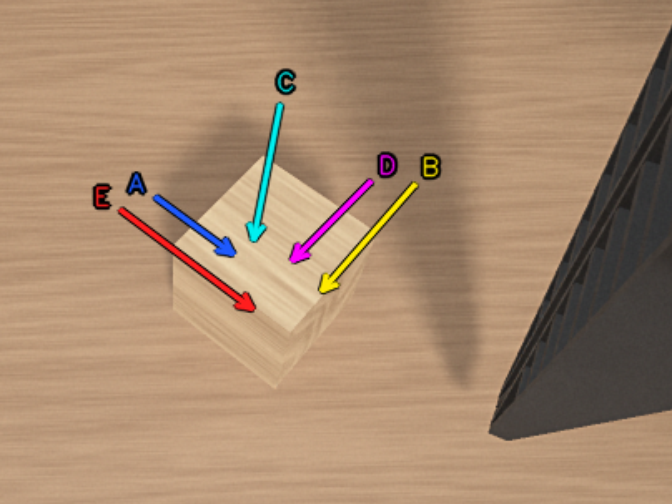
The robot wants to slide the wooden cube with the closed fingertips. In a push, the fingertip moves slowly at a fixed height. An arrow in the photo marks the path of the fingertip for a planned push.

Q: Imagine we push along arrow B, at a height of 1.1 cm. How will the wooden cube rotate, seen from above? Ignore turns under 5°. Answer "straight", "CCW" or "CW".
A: CW
